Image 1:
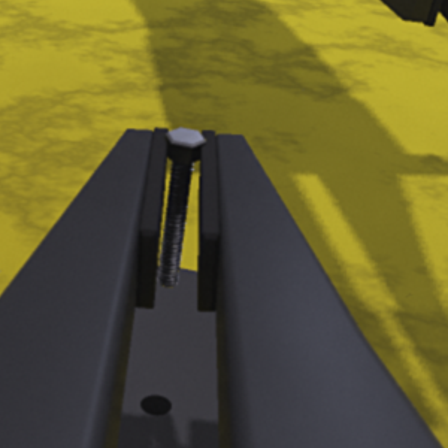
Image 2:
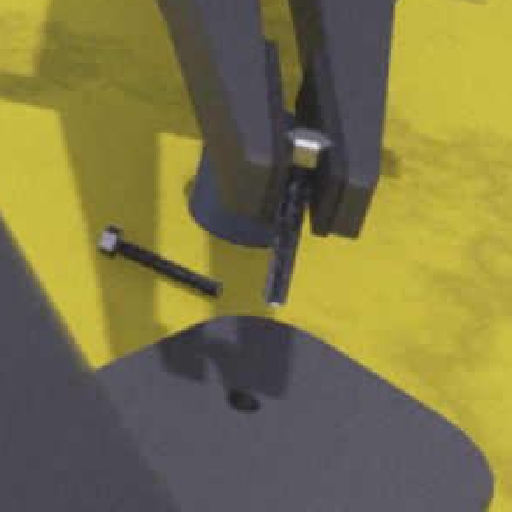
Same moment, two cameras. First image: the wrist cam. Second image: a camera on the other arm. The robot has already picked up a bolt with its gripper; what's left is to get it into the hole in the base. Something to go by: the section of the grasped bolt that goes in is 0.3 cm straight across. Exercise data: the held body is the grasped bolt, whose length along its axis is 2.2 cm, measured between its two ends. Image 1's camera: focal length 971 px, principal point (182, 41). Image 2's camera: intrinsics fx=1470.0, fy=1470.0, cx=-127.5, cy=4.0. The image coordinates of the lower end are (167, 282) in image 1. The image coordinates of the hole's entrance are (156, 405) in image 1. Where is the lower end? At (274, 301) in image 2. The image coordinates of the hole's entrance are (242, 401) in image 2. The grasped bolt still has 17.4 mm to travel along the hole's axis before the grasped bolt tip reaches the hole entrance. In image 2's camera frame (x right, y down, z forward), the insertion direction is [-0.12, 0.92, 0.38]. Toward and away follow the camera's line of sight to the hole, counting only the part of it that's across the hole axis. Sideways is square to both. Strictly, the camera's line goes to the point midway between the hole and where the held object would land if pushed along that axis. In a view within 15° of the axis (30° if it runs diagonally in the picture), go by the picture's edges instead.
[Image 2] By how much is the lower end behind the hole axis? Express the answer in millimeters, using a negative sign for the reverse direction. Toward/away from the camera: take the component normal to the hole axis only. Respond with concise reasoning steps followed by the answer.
Image 2: lower end at (274, 301), hole at (242, 401)
Image 1: lower end at (167, 282), hole at (156, 405)
Let g be the gap along the axis, d the offset away from image 2's camera, and s the offset to the right in image 2
s ≈ 0.5 mm
In image 2 it looks 12.7 mm out along the axis: 0.83 g + 0.56 d = 12.7
In image 1 it looks 15.8 mm out along the axis: 0.8 g - 0.59 d + 0.11 s = 15.8
Solving: g = 17.4 mm, d = -3.1 mm
Answer: -3.1

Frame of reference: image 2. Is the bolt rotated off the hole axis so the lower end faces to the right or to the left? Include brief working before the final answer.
Lower end at (274, 301)
20 mm back along its center line: (305, 152)
If it were straight, that would be at (312, 158)
The difference has a component of 8.1 px to the left
At about 8.91 px/mm, that's 8.1 / 8.91 = 0.9 mm
Its upper end leans asin(0.9 / 20) = 3° that way, so its lower end points to the right
Answer: Right
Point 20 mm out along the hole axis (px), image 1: (167, 276)
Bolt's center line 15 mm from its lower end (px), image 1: (179, 184)
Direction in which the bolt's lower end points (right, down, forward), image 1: [-0.11, 0.94, 0.34]
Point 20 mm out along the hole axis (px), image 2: (278, 270)
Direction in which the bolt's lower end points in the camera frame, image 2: [-0.10, 0.94, 0.32]
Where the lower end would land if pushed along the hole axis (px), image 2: (243, 416)
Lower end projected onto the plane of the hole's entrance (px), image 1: (157, 391)
